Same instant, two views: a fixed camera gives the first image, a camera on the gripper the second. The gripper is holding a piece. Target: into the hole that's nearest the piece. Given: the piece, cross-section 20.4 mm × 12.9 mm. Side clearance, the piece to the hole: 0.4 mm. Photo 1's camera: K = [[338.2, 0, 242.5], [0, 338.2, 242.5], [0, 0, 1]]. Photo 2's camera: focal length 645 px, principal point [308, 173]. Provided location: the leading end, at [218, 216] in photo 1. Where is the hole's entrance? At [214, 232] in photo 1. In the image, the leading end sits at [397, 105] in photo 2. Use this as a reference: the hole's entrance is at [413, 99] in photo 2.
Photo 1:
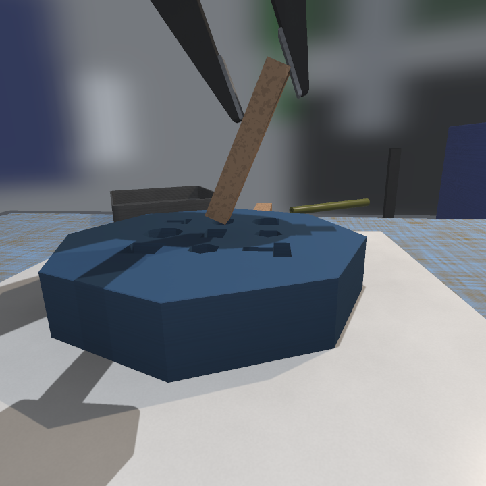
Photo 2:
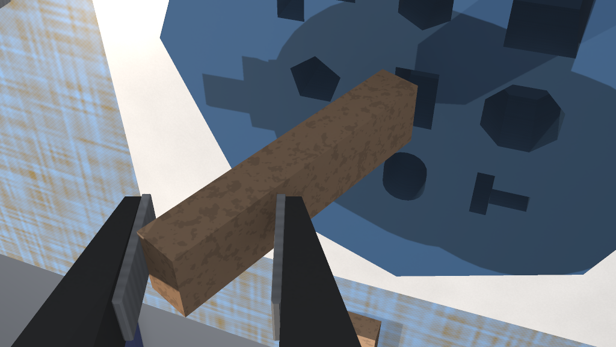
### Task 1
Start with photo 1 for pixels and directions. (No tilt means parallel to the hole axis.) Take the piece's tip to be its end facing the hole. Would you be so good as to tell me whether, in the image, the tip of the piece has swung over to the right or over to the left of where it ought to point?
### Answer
It has swung 23.5° over to the left.
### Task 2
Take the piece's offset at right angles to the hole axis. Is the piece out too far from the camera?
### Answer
No
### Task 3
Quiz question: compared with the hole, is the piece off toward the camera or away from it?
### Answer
Toward it
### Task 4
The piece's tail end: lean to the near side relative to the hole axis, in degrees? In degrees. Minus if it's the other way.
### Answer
3.7
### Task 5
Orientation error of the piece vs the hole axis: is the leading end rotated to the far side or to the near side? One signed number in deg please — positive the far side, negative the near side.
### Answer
3.7
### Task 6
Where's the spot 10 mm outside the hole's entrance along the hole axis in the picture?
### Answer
[214, 217]
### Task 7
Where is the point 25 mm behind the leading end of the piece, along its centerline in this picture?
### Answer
[233, 178]
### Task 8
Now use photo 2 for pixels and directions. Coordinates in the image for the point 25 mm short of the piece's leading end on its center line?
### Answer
[342, 144]
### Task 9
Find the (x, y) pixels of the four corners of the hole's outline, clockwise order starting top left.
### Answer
[395, 66], [439, 74], [431, 129], [390, 121]
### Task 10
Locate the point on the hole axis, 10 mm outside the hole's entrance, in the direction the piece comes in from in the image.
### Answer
[406, 116]
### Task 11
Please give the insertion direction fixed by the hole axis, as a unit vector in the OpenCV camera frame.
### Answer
[0.33, -0.63, 0.70]
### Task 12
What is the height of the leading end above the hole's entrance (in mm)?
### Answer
11.1
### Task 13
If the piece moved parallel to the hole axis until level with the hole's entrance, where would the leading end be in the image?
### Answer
[405, 85]
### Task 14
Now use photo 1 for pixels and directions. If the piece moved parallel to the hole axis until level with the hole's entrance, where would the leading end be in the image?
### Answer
[218, 234]
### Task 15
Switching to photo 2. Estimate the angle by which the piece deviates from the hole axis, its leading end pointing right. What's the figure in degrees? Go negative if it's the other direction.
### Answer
22.9
